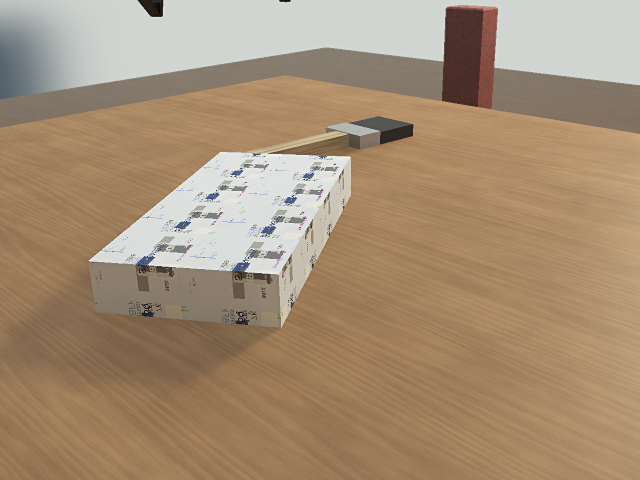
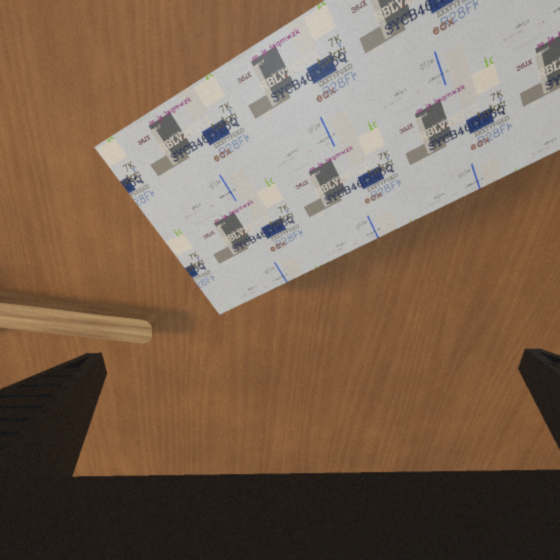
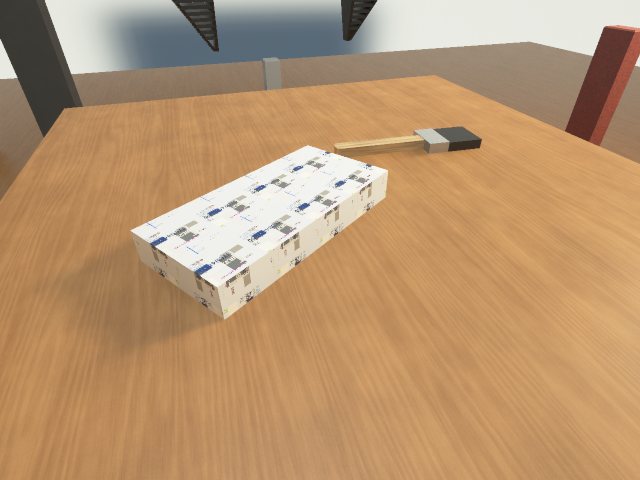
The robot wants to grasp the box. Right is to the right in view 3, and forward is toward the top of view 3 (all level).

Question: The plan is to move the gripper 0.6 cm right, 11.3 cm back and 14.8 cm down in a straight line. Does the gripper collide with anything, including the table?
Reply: Yes.
